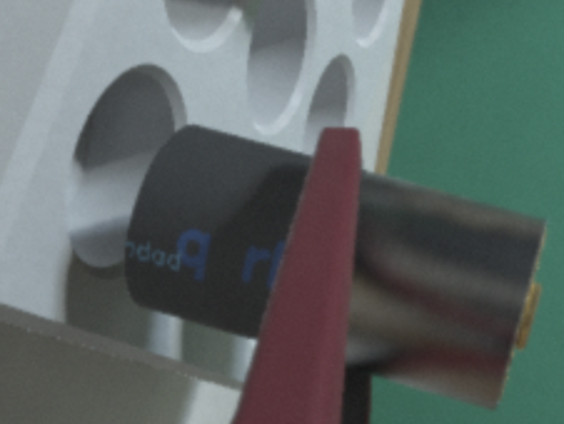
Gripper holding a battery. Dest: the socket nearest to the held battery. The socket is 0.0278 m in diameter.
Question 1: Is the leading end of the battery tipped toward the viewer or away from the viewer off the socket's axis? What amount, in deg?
toward, 4.8 deg
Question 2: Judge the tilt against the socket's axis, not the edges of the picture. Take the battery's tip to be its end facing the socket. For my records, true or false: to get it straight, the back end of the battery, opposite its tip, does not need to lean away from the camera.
True
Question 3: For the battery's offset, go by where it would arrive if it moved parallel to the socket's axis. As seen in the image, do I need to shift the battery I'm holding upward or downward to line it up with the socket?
upward
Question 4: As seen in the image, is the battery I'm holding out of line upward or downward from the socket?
downward
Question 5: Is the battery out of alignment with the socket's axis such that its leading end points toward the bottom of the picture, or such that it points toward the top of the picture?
up
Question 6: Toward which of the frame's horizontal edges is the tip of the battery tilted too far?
Toward the top edge
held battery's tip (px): [170, 215]
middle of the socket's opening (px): [133, 172]
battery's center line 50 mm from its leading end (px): [524, 315]
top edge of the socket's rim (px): [158, 76]
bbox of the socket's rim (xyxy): [72, 74, 183, 269]
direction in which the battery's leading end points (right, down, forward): [-0.96, -0.26, 0.12]
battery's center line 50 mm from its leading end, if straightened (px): [525, 304]
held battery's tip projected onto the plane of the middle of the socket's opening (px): [122, 203]
